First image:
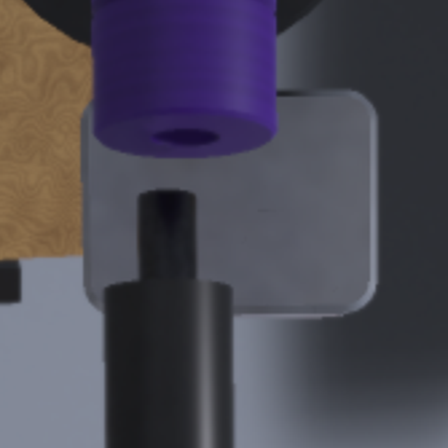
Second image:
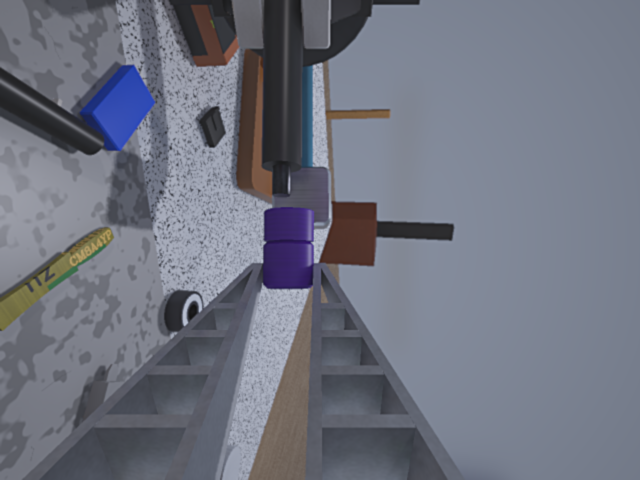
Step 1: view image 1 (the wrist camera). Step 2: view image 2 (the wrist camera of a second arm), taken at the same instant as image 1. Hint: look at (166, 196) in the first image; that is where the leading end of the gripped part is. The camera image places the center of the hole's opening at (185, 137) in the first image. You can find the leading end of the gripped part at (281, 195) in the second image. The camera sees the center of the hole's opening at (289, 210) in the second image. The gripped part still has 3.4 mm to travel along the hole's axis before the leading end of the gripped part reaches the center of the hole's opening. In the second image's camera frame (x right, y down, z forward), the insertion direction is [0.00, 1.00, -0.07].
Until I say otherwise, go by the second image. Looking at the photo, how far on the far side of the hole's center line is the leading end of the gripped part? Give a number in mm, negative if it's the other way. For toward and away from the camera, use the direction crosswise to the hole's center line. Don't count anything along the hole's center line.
-7
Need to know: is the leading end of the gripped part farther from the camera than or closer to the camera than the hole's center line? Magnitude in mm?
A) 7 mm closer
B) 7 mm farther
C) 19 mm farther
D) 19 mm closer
A
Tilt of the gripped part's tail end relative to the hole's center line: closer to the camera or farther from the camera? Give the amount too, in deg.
Farther, 2 degrees
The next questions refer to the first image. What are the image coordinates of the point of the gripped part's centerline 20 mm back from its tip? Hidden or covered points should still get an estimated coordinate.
(169, 414)
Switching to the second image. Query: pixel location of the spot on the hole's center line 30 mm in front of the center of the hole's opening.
(289, 117)
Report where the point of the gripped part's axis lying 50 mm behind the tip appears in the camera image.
(283, 35)
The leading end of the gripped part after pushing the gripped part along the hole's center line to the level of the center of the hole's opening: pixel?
(281, 207)
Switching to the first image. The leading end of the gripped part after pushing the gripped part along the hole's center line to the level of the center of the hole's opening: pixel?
(166, 158)
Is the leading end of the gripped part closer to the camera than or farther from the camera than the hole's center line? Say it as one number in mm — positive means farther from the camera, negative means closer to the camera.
7
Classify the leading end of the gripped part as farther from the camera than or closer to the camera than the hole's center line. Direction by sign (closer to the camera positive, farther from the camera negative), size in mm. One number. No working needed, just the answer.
-7
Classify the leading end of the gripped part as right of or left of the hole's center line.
Left
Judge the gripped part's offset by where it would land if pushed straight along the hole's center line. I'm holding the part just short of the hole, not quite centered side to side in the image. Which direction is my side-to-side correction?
Rightward.
